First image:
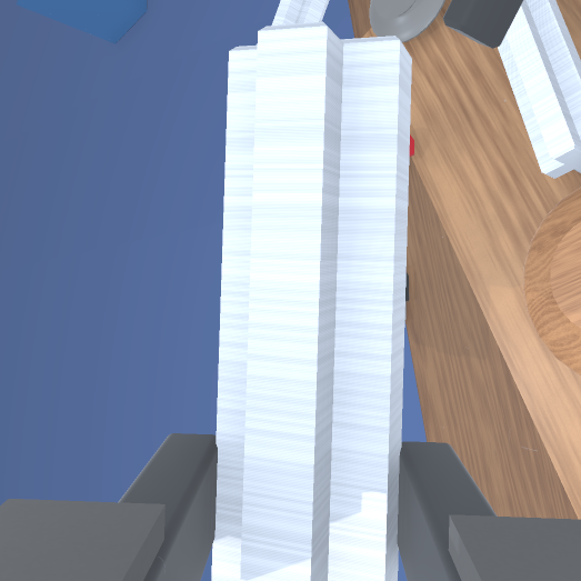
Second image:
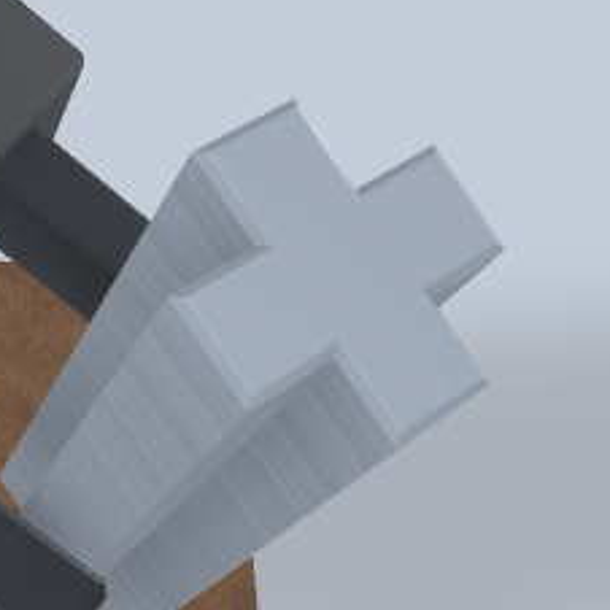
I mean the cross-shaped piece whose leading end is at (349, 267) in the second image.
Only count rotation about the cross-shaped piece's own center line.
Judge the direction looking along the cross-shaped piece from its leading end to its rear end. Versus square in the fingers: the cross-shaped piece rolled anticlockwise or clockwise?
clockwise

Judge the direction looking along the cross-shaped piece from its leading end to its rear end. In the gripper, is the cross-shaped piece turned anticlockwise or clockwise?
clockwise

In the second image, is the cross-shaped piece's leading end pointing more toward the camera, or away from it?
toward
